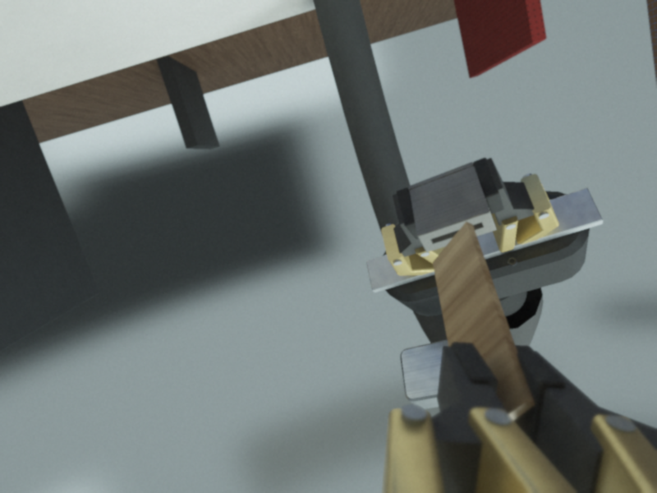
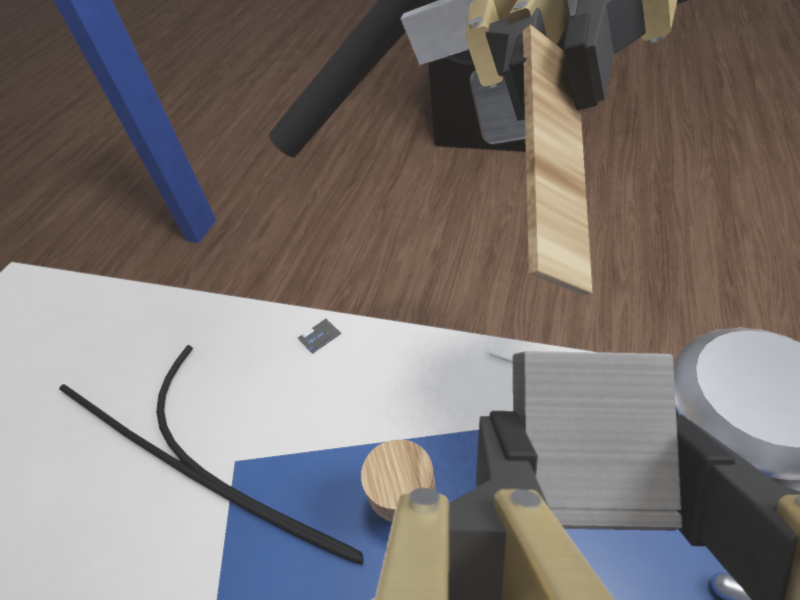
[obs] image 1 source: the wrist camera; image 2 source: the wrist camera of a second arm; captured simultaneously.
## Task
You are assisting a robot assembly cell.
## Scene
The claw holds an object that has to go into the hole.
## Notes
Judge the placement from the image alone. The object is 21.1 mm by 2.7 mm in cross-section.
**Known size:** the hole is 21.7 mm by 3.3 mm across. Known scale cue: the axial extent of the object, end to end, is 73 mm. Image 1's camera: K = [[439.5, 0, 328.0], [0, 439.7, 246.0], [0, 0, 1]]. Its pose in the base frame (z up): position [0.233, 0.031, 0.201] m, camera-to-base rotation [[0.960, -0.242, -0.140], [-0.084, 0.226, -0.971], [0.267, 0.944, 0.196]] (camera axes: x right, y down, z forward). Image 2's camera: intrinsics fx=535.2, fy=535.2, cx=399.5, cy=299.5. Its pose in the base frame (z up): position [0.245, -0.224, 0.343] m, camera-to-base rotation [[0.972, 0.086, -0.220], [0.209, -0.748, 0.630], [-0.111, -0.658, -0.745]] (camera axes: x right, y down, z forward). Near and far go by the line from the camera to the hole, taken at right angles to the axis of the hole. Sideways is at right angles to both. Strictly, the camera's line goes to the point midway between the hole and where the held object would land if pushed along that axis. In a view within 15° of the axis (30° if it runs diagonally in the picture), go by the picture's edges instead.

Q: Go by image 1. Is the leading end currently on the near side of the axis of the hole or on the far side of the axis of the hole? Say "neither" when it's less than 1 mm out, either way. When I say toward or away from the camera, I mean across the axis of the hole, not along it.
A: Near side
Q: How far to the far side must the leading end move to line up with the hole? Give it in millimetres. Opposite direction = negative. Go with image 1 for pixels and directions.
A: +13.8
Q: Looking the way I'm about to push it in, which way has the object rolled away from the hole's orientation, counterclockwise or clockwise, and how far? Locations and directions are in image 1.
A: Counterclockwise, 36°.
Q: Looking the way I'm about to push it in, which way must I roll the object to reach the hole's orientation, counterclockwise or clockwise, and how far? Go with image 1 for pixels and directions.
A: Clockwise, 36°.
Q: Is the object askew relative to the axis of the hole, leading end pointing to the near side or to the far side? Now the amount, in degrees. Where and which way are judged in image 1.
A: Far side, 11°
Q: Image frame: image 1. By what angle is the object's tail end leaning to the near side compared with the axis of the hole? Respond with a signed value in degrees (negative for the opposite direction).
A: +11
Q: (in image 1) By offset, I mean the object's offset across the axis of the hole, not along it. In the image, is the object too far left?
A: Yes
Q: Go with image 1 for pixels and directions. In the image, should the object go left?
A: No
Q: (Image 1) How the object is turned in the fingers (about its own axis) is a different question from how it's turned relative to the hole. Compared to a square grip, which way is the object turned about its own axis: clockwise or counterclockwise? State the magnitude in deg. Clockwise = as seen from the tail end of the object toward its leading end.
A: Clockwise, 24°
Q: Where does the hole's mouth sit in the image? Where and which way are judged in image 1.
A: [456, 233]
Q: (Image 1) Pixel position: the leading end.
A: [451, 243]
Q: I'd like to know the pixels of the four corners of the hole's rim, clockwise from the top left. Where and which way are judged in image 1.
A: [430, 239], [481, 222], [483, 227], [432, 244]
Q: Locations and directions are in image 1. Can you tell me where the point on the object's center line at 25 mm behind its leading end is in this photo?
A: [463, 288]
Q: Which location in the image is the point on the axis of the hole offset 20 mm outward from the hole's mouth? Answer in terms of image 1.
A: [466, 270]
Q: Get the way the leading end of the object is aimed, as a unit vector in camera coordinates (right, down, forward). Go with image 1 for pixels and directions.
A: [0.07, -0.59, 0.81]
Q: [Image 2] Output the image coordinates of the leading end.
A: [561, 284]
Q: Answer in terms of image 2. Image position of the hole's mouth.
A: [588, 353]
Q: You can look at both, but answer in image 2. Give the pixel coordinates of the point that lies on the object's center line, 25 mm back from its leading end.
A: [557, 193]
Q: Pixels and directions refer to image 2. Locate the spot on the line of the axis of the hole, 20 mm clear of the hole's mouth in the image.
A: [585, 262]
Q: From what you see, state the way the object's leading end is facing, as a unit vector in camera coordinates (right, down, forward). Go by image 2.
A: [-0.05, 0.95, -0.32]
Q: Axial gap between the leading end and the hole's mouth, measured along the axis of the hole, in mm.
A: 17.5 mm
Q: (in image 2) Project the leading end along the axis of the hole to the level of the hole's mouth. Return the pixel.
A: [563, 356]
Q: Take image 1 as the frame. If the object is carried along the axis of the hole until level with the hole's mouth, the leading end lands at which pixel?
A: [444, 211]
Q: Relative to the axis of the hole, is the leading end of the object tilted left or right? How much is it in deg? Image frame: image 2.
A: Right, 1°
